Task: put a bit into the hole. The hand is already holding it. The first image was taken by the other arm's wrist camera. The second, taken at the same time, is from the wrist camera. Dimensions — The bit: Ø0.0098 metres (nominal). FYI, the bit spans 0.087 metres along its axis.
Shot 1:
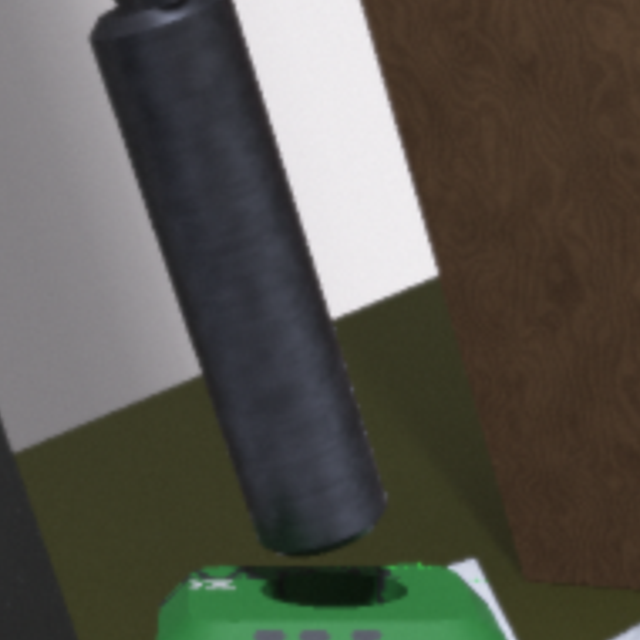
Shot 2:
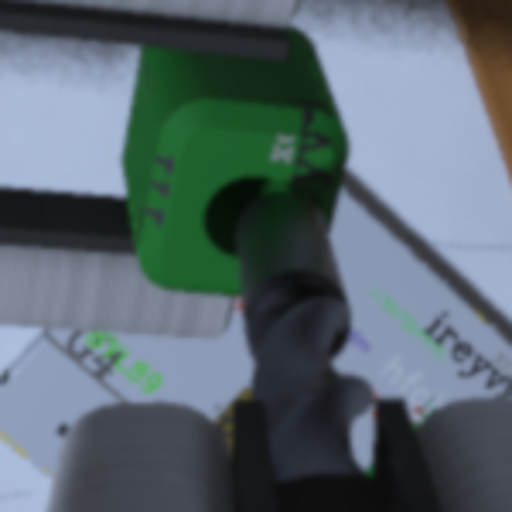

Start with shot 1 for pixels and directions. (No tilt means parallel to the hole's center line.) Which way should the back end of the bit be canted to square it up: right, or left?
It should be canted right.
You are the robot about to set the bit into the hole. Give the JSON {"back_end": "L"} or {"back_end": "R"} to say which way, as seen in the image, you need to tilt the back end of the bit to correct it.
{"back_end": "R"}
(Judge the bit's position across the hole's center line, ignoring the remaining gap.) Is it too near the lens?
No
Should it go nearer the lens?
Yes
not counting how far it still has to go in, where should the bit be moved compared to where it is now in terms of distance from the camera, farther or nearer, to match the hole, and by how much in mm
nearer, 2.7 mm
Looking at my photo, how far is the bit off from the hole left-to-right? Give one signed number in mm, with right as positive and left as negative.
-0.6 mm
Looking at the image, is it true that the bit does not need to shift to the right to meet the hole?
No
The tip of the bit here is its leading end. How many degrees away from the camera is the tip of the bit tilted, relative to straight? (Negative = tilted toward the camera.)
10.9°
